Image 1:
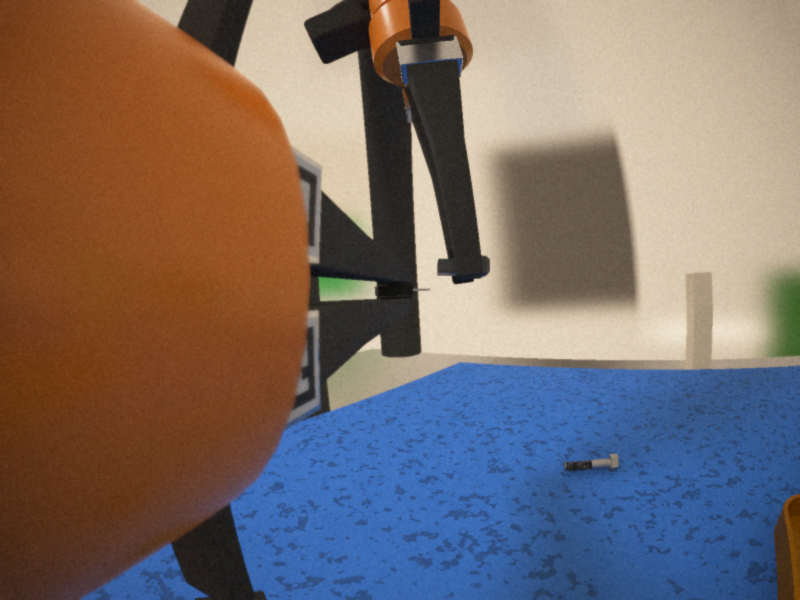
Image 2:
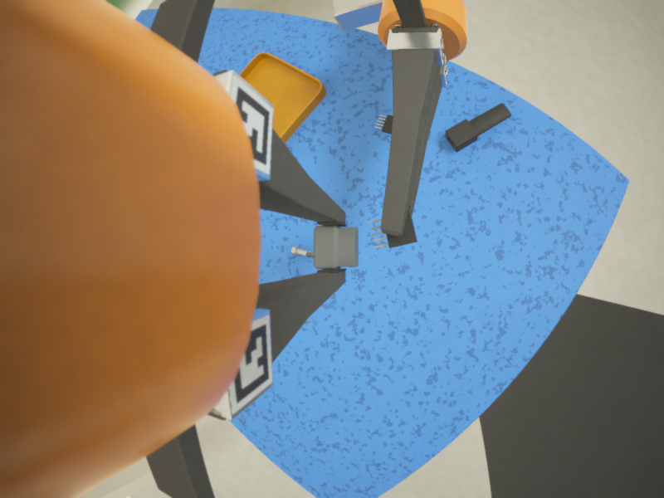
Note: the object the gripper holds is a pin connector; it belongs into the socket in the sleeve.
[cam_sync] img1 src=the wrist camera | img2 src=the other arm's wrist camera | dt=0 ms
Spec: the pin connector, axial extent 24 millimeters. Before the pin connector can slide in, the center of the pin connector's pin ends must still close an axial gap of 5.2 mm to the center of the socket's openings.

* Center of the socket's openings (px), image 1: (437,267)
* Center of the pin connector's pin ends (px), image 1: (426,289)
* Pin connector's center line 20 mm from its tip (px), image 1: (384,290)
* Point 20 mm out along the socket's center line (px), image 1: (396,268)
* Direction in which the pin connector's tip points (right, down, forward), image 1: [0.99, -0.03, 0.14]
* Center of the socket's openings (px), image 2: (356,247)
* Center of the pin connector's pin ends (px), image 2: (372,235)
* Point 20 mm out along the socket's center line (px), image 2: (394,247)
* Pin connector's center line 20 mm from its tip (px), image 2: (407,226)
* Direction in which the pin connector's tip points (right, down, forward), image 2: [-0.90, 0.22, 0.37]
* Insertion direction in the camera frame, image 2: [-0.91, 0.00, 0.41]
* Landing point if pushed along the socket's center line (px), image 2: (363,235)
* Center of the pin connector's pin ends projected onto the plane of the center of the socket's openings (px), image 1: (438,289)

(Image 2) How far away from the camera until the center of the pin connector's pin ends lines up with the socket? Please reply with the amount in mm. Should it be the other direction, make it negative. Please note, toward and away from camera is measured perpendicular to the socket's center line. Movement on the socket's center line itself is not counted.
-11.1

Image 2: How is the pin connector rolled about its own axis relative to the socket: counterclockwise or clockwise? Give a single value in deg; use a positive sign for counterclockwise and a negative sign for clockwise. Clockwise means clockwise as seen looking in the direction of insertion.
-2

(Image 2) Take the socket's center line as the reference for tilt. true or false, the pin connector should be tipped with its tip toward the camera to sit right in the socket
false

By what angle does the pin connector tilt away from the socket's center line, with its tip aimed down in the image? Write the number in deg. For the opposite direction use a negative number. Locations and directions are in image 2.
13

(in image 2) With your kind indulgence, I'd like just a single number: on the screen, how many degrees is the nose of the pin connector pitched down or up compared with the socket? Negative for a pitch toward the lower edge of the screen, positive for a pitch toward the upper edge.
-13°

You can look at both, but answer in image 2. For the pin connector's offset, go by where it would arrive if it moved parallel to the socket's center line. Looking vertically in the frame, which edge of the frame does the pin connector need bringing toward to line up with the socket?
The bottom edge

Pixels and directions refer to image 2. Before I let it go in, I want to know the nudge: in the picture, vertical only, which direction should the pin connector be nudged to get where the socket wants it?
Down

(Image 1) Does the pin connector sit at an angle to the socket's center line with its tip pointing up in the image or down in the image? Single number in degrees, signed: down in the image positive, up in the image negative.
-1

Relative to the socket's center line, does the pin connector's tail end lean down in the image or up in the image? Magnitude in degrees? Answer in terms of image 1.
Down, 1 degree
